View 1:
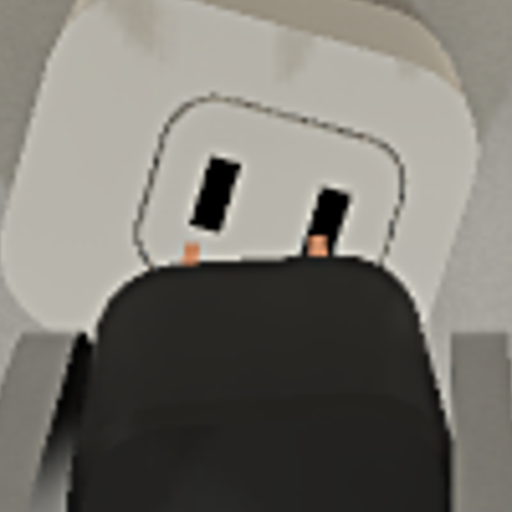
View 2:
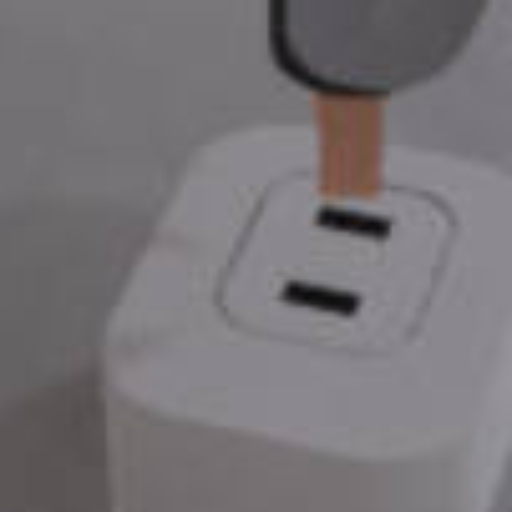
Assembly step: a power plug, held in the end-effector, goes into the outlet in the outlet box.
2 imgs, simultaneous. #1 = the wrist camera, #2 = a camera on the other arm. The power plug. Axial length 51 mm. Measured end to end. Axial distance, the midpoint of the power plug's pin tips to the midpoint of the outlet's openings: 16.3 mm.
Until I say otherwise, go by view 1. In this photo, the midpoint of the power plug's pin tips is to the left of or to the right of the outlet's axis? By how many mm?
Left, 1.6 mm

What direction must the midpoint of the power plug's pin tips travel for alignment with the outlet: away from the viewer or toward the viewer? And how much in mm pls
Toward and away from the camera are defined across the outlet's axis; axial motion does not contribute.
Toward, 0.6 mm

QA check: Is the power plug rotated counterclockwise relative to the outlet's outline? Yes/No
Yes

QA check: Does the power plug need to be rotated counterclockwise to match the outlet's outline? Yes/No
No

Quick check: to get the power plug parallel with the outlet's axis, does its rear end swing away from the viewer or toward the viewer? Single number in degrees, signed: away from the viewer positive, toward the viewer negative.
0

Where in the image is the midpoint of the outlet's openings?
(270, 209)

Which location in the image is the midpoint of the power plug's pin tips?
(255, 266)

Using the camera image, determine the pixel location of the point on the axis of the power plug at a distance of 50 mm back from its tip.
(265, 498)

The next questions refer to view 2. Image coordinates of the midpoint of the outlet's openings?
(337, 259)

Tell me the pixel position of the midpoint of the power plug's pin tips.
(346, 157)

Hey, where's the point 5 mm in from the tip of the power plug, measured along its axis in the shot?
(347, 120)

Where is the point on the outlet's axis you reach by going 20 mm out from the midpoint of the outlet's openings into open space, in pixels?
(341, 120)

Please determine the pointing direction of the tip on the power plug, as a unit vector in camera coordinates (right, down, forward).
[-0.02, 0.76, 0.65]

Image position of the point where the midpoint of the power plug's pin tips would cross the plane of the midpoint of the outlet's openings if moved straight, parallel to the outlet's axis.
(343, 269)

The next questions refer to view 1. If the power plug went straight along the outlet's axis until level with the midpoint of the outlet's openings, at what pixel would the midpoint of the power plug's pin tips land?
(256, 215)
